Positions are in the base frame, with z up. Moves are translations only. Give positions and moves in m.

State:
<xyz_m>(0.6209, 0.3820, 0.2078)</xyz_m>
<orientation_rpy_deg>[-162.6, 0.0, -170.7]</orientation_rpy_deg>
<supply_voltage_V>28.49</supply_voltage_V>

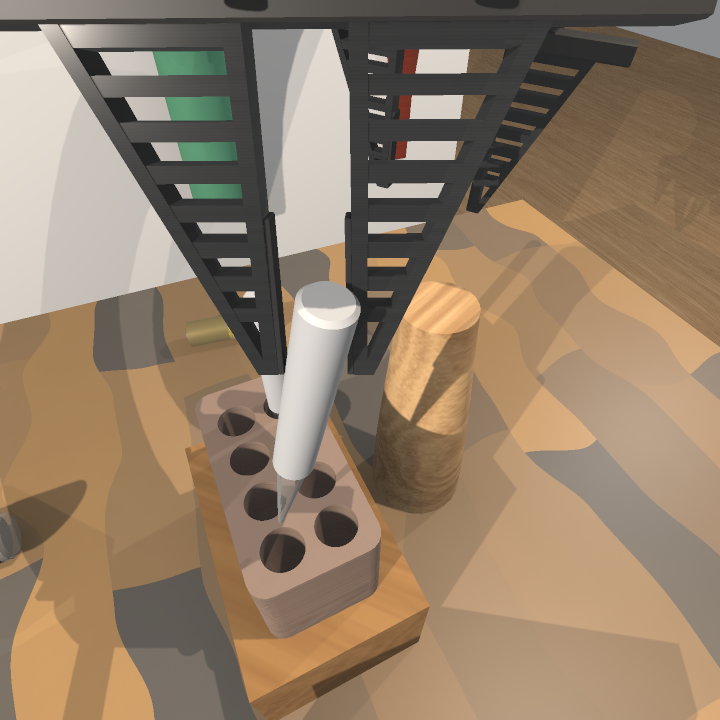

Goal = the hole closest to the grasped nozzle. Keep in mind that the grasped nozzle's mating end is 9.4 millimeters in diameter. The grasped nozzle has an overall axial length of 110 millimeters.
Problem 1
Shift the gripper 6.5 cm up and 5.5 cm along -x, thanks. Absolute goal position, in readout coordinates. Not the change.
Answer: (0.5659, 0.3820, 0.2728)
